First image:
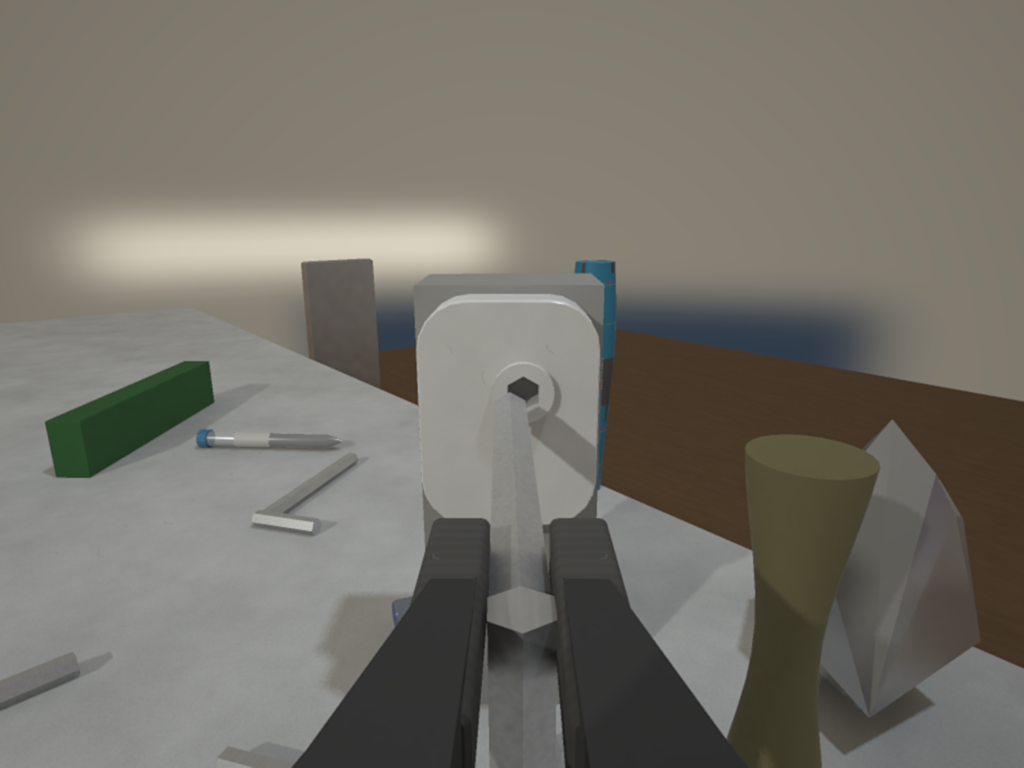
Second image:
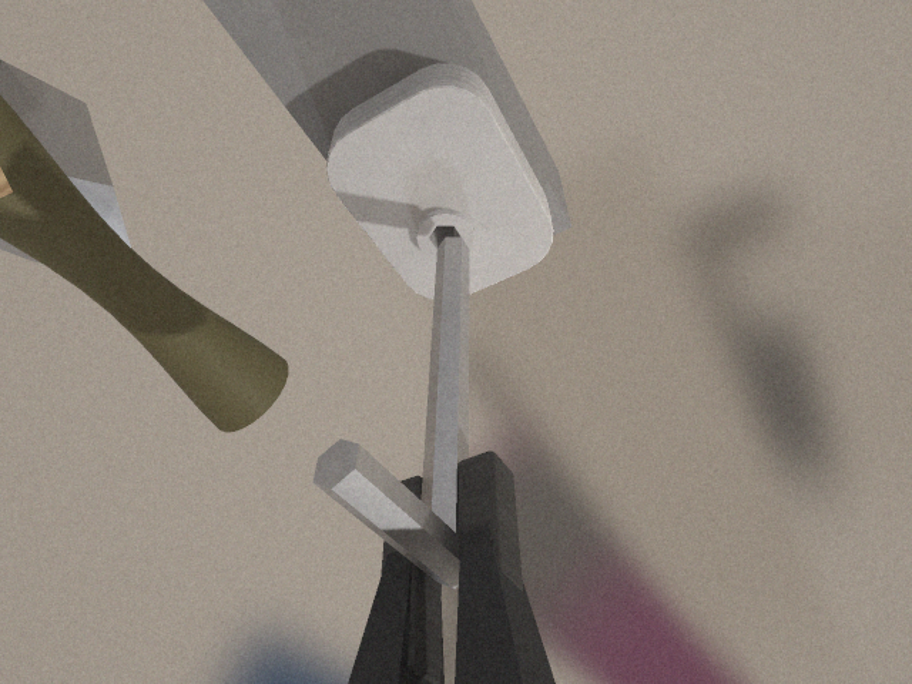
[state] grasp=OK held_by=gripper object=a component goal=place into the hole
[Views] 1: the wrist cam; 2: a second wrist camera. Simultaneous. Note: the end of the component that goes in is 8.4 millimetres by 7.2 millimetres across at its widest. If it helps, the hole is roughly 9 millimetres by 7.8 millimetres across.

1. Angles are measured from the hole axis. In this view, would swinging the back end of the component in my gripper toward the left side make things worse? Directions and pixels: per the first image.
No
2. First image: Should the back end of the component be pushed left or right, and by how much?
Left, 2°
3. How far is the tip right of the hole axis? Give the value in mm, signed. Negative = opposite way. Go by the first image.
-3
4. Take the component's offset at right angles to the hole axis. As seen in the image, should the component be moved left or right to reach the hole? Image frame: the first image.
Right
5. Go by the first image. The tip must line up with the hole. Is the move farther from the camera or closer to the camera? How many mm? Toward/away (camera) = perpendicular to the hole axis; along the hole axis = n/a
closer, 1 mm
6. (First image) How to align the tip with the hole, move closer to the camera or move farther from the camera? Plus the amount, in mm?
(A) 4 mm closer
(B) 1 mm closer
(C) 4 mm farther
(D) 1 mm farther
B
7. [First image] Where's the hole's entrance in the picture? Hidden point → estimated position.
(523, 394)
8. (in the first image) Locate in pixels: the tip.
(509, 408)
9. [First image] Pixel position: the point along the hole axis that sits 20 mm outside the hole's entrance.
(523, 419)
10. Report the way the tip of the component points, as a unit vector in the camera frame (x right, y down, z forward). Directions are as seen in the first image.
[-0.02, -0.26, 0.97]
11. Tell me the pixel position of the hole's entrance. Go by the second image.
(445, 238)
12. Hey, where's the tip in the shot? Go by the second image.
(453, 247)
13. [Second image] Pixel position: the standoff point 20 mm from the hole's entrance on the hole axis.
(445, 284)
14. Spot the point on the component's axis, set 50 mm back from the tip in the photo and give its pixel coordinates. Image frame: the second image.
(448, 395)
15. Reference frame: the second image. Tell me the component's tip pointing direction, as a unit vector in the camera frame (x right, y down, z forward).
[0.03, -0.70, 0.71]
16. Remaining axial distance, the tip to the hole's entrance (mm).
8 mm
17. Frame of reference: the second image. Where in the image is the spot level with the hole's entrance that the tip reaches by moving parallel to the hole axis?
(453, 229)
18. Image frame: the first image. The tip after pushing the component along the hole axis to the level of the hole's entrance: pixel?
(510, 399)
